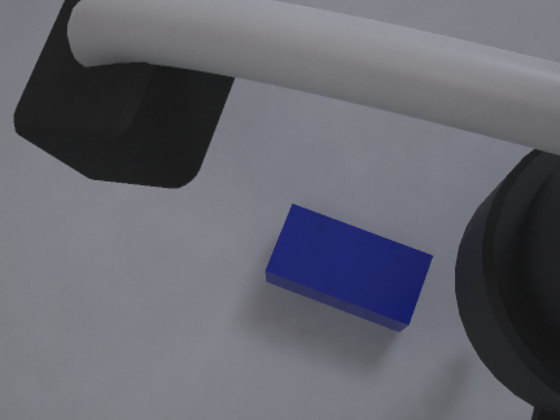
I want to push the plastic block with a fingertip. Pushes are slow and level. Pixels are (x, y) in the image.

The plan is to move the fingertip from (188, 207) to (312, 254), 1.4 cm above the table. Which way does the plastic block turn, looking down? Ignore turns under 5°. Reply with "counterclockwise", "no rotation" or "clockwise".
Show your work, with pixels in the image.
In the image, it goes mostly right.
The center of mass is at (346, 269).
The push's line passes through the center of mass.
Pushing right, through the center of mass, slides it with almost no turn.
Answer: no rotation
